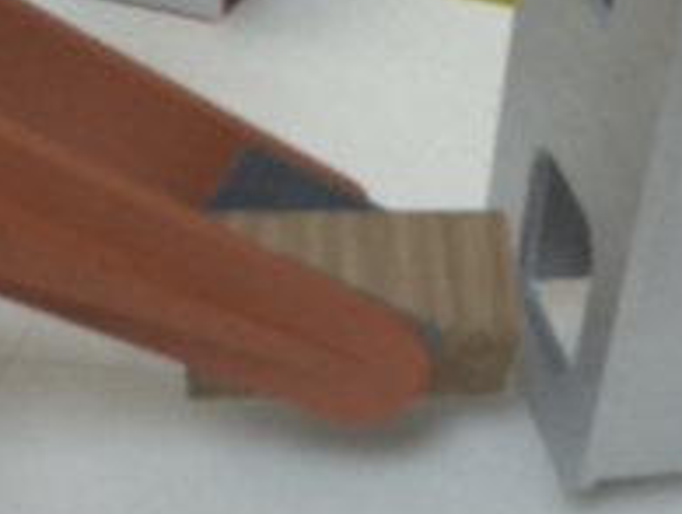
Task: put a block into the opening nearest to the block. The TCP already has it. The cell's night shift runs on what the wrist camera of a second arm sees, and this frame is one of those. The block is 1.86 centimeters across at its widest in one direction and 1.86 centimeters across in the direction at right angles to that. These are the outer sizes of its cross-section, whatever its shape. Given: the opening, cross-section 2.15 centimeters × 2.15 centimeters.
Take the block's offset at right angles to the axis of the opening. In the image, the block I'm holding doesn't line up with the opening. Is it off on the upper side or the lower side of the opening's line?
lower

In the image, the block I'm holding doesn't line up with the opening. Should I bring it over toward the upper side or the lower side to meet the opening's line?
upper

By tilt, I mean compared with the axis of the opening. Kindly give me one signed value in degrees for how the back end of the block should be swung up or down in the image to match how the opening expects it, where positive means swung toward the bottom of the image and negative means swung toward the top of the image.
+3°

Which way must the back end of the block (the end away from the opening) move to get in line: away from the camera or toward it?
Toward it

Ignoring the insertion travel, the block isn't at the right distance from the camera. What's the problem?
It's too far from the camera.
